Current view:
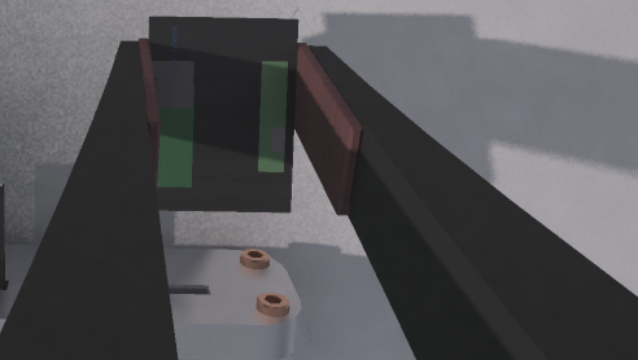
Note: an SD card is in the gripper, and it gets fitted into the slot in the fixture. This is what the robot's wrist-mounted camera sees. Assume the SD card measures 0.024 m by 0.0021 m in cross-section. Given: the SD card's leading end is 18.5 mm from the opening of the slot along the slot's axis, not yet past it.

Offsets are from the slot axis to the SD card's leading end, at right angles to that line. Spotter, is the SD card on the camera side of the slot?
Yes
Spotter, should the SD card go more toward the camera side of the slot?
No
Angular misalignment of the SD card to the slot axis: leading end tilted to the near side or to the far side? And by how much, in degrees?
near side, 9 degrees
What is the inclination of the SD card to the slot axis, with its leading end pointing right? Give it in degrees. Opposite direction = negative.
1
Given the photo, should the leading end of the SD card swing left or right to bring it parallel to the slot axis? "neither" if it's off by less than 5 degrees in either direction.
neither
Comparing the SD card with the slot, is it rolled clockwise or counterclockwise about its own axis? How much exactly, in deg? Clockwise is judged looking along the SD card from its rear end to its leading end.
0 degrees
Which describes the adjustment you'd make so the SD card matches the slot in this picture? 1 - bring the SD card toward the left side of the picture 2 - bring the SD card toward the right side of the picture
1
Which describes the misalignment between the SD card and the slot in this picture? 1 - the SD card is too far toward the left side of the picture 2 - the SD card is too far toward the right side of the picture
2
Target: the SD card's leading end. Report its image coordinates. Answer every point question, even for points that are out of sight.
(217, 210)
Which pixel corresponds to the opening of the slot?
(139, 288)
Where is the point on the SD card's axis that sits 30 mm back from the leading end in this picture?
(222, 29)
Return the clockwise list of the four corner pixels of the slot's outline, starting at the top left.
(69, 282), (208, 285), (210, 294), (68, 291)
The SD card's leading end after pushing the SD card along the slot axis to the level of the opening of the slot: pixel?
(210, 310)
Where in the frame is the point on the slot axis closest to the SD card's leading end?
(143, 192)
